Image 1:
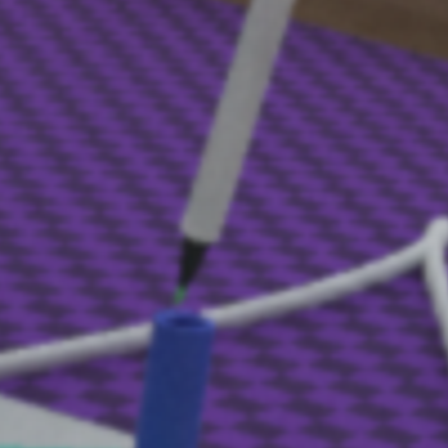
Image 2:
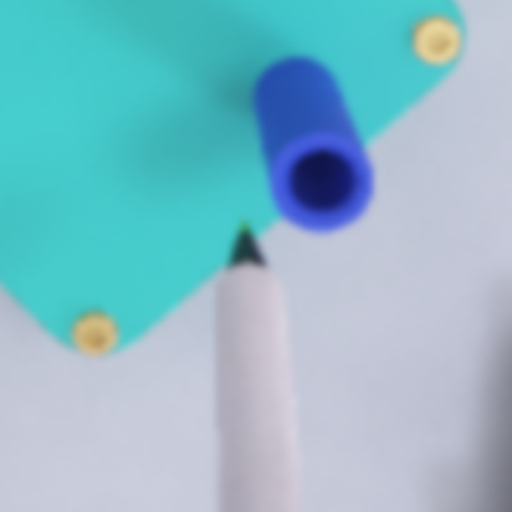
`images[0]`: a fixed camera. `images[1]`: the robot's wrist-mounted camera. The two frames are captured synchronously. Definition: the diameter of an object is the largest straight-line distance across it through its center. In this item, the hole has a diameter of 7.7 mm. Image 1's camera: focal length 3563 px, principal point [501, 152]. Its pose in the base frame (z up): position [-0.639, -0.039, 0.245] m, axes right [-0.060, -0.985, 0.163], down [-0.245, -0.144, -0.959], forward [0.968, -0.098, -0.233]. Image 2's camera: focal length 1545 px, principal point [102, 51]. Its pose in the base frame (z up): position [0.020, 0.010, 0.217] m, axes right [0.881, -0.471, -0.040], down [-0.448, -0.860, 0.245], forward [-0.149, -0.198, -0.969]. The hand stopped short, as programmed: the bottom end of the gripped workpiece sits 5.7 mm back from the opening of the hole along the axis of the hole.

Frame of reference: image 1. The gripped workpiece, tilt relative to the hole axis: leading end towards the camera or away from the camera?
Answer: Away

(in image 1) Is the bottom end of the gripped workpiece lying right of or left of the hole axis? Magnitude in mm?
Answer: Left, 1.8 mm

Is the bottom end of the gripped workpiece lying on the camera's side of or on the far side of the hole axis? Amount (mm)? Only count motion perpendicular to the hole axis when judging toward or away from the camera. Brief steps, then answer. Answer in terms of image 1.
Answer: Image 1: leading end at [177, 304], hole at [184, 320]
Image 2: leading end at [244, 221], hole at [322, 183]
Let g be the gap along the axis, d the offset away from image 1's camera, and s the offset to the right in image 1
s ≈ -1.8 mm
In image 1 it looks 2.7 mm out along the axis: 0.96 g + 0.29 d = 2.7
In image 2 it looks -9.5 mm across the axis (right is positive): 0.99 d + 0.17 s = -9.5
Solving: g = 5.6 mm, d = -9.3 mm
=> Camera's side, 9.3 mm

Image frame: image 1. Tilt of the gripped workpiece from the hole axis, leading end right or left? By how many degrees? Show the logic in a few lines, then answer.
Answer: Leading end at [177, 304]
50 mm back along its center line: [254, 60]
If it were straight, that would be at [215, 44]
The difference has a component of 40.0 px right
At about 5.5 px/mm, that's 40.0 / 5.5 = 7.3 mm
Its rear end leans asin(7.3 / 50) = 8° that way, so its leading end points left
=> Left, 8 degrees
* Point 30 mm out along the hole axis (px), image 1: [207, 168]
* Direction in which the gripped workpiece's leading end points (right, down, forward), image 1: [-0.31, 0.90, 0.31]
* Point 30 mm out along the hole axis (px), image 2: [352, 286]
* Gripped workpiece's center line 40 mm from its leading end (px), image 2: [257, 452]
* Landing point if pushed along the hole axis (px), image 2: [241, 203]
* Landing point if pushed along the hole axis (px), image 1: [172, 333]

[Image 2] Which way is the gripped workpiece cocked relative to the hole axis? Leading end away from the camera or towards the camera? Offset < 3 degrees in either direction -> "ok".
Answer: Towards

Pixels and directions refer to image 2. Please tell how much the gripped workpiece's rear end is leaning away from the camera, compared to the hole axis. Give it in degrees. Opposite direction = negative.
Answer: 9
